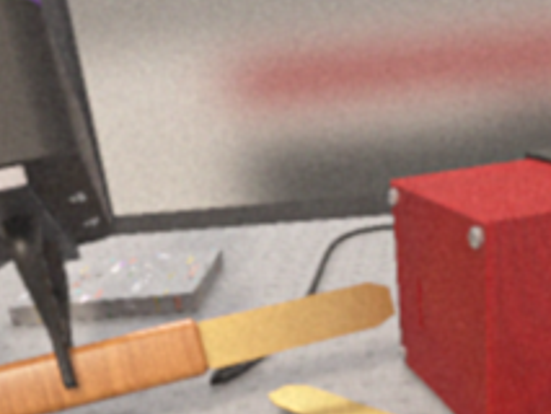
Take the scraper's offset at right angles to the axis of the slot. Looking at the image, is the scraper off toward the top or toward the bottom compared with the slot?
It's off toward the top of the image.
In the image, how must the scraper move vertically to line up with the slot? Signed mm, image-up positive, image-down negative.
-2.9 mm
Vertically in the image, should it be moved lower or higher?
Lower
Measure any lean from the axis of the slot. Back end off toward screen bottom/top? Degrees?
Toward screen bottom, 3.3°
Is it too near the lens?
No
